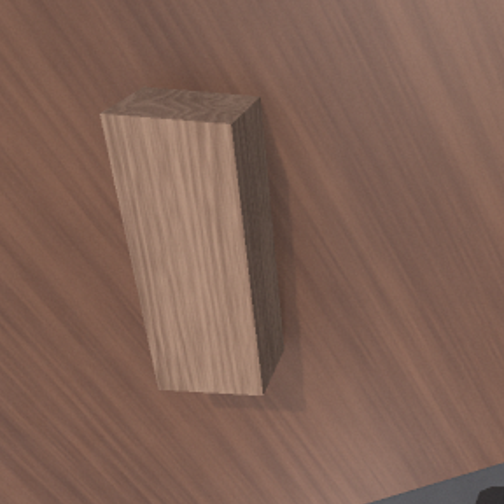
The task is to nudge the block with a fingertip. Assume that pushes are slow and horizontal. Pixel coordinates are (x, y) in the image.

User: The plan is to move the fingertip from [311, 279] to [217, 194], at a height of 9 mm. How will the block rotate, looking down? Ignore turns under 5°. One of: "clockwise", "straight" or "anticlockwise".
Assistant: anticlockwise
